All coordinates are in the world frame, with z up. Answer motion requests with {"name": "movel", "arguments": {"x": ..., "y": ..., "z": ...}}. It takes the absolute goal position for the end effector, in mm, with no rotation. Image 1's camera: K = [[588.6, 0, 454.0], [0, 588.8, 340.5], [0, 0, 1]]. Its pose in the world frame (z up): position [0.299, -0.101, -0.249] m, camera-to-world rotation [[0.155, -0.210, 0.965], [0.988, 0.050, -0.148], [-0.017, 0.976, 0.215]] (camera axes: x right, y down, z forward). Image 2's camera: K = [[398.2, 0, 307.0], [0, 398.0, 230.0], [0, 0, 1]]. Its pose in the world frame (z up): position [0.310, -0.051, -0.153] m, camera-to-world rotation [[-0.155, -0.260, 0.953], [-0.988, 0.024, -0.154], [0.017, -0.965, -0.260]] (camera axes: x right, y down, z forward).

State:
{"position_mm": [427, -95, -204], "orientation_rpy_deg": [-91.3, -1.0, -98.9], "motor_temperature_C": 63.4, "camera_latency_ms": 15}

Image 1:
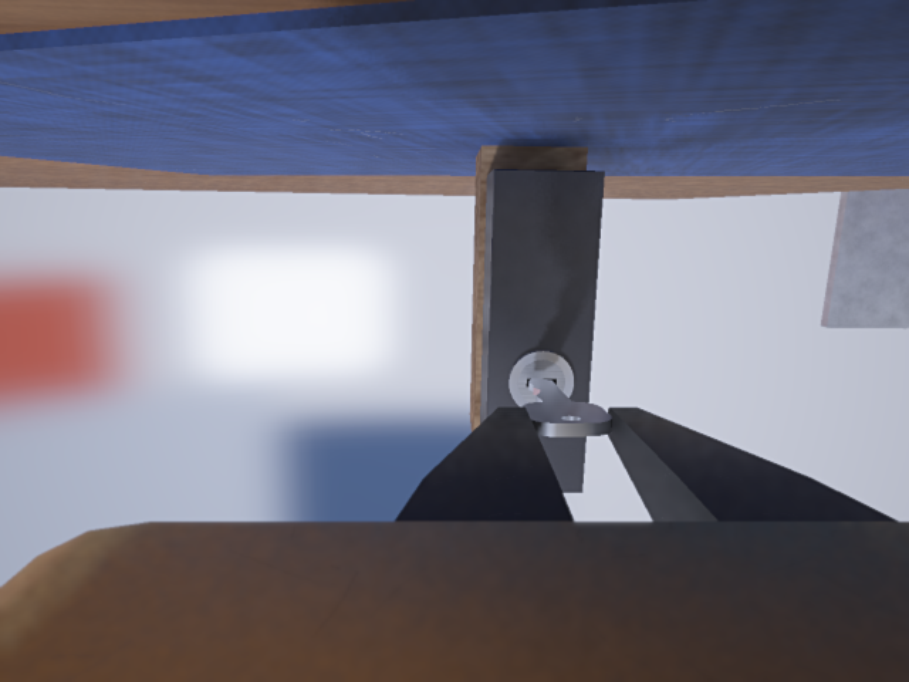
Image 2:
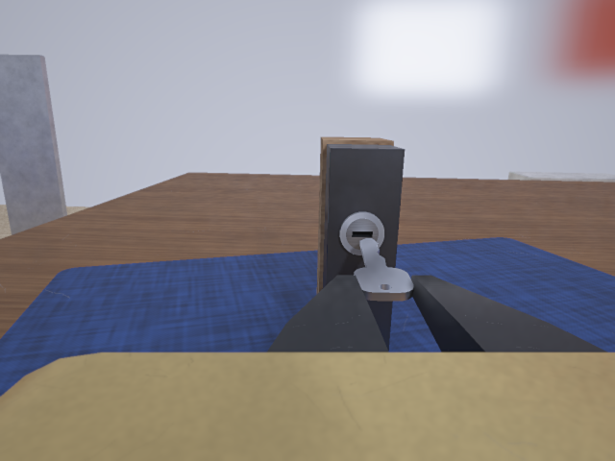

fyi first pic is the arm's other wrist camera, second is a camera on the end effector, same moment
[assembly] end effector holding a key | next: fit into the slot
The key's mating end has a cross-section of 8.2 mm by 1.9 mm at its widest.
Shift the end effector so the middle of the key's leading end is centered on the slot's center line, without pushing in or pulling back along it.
{"name": "movel", "arguments": {"x": 427, "y": -93, "z": -202}}
